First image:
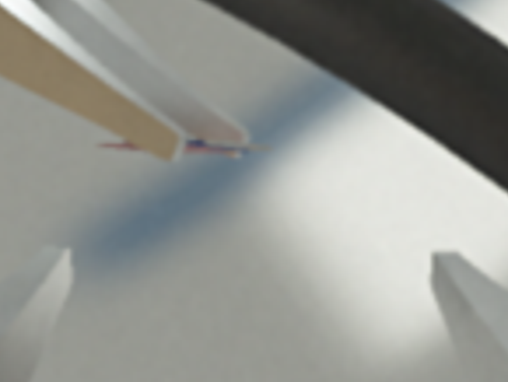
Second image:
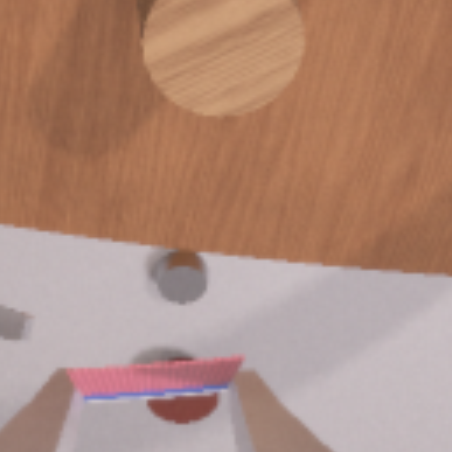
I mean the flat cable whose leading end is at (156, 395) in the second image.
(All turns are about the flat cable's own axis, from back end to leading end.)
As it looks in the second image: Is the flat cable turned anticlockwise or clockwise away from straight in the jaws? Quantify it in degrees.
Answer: Anticlockwise, 5°
